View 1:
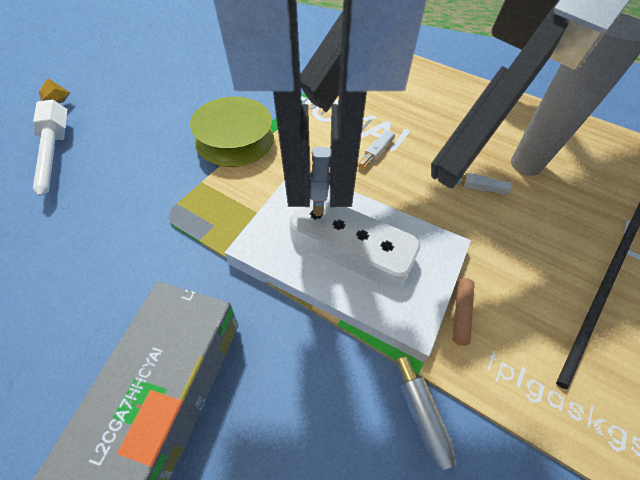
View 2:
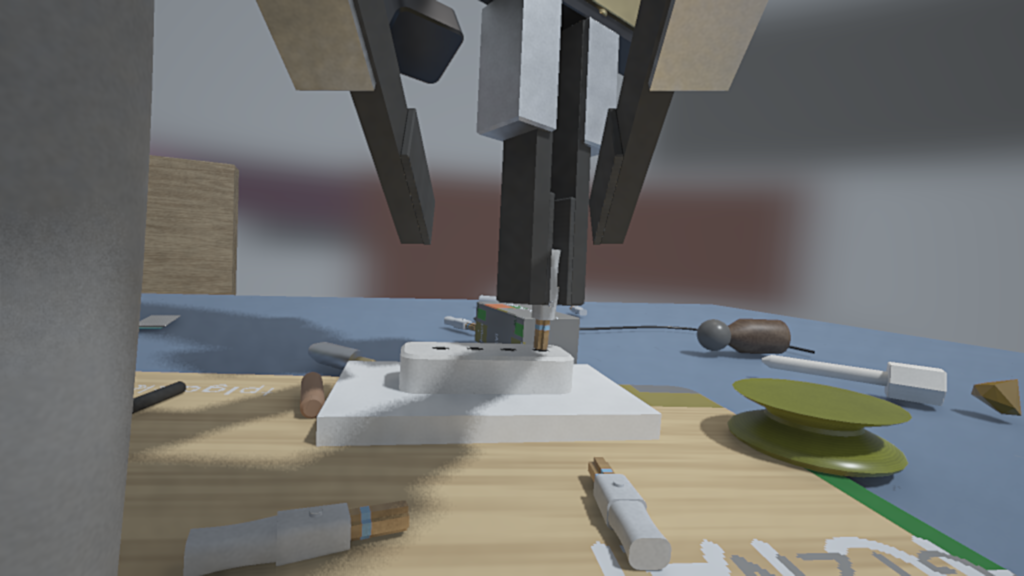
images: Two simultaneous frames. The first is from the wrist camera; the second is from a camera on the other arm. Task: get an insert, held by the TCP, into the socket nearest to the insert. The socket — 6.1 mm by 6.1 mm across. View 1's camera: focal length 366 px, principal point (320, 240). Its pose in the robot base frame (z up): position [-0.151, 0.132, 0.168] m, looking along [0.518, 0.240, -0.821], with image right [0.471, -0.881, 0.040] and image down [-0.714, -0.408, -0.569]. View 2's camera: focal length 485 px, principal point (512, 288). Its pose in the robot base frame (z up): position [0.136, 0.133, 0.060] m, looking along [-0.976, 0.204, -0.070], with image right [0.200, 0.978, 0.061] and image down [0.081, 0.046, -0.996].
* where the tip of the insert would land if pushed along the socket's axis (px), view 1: (318, 213)
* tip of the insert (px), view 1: (318, 212)
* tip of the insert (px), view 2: (540, 348)
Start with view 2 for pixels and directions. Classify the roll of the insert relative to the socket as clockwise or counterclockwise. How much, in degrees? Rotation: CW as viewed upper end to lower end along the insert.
counterclockwise, 28°
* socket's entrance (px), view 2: (540, 350)
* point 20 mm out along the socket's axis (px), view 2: (544, 299)
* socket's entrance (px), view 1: (316, 214)
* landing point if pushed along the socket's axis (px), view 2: (540, 350)
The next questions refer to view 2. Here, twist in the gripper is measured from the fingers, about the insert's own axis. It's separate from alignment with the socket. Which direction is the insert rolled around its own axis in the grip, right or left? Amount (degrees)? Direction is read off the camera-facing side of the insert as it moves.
0°
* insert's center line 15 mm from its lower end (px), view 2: (543, 310)
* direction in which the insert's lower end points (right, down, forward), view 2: [-0.08, 0.99, 0.10]
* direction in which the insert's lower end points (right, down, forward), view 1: [-0.04, 0.60, 0.80]
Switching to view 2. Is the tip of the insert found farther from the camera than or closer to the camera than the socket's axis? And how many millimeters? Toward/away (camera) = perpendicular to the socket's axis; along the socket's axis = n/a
closer, 1.2 mm
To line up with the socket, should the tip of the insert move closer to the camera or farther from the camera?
farther
